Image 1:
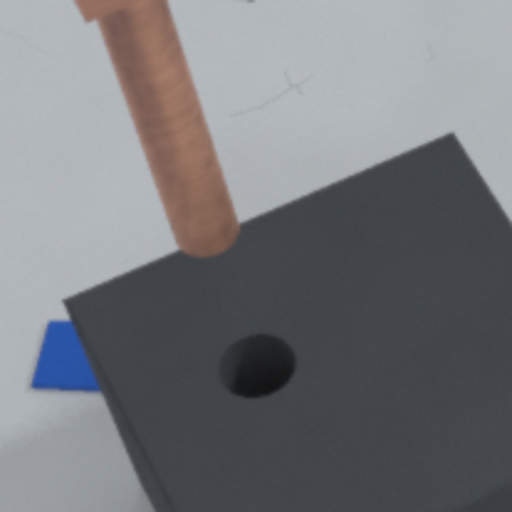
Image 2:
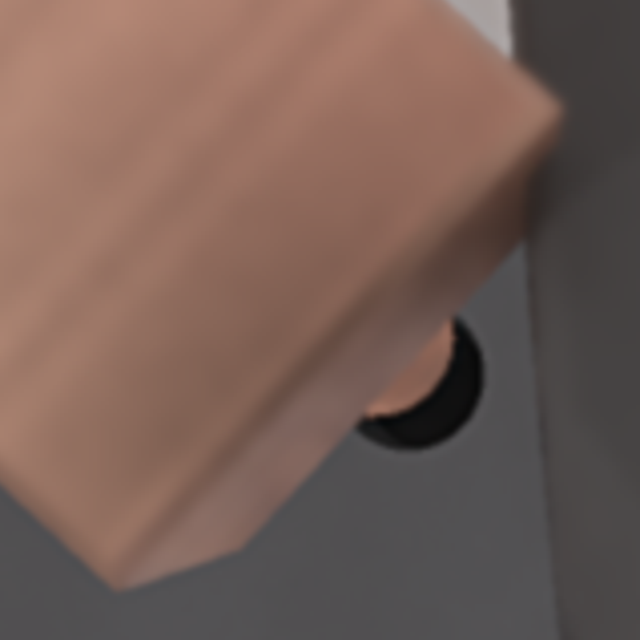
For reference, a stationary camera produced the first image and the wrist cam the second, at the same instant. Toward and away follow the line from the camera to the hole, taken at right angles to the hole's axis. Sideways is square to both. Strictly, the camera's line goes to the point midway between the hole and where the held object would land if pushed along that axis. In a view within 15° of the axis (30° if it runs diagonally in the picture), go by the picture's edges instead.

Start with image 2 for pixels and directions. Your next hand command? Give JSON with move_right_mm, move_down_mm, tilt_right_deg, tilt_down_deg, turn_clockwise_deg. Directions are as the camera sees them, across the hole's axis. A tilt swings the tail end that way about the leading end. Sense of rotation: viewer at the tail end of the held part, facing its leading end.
{"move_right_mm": -0.3, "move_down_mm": 1.0, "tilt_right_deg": 0, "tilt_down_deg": 0, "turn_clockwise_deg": 0}

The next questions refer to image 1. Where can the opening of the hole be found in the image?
[257, 365]

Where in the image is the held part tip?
[206, 230]

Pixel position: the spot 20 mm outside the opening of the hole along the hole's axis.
[234, 297]

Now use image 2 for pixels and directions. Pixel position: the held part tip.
[373, 335]

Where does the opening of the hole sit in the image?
[408, 374]

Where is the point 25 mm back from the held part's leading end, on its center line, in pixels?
[334, 305]

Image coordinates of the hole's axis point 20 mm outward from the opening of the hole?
[391, 363]

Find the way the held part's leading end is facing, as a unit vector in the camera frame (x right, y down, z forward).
[0.00, -0.03, 1.00]

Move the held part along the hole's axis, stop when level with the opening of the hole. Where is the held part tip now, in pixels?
[411, 363]

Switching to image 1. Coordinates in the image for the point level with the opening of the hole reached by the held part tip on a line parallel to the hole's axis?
[253, 370]
